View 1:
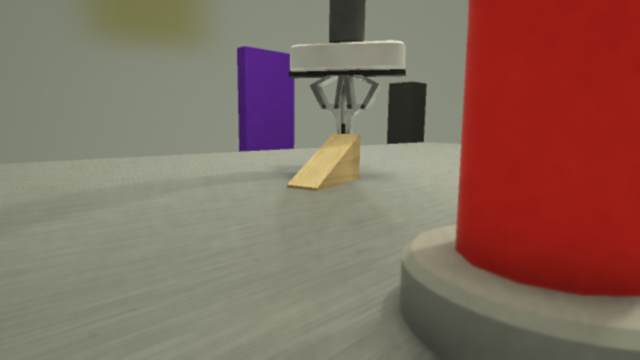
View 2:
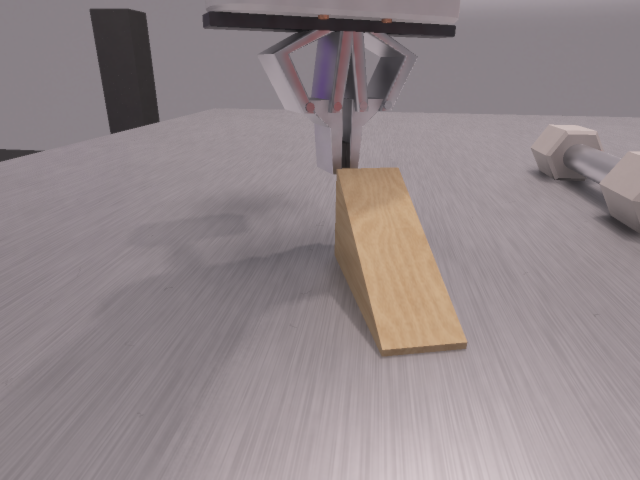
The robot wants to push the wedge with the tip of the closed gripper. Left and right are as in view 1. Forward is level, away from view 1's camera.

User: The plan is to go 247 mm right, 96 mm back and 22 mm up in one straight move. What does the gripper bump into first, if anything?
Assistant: Nothing
